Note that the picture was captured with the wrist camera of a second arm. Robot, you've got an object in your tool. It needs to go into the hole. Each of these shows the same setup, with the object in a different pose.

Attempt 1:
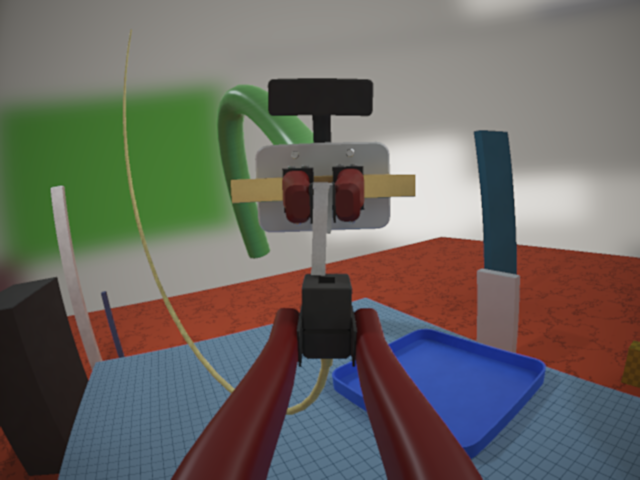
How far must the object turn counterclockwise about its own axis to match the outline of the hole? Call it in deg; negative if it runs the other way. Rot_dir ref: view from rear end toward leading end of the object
0
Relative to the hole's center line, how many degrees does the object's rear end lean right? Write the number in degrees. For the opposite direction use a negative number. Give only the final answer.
2
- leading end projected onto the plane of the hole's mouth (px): (318, 275)
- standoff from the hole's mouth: 0.4 mm

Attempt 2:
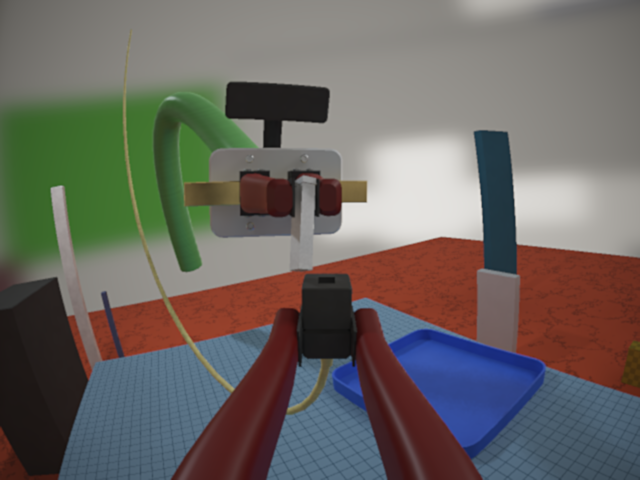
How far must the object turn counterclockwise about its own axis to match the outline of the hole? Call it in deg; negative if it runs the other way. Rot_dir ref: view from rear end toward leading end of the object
-30
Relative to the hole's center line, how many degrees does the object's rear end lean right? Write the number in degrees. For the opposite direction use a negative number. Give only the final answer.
2
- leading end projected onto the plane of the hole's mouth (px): (300, 279)
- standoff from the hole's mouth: 2.9 mm
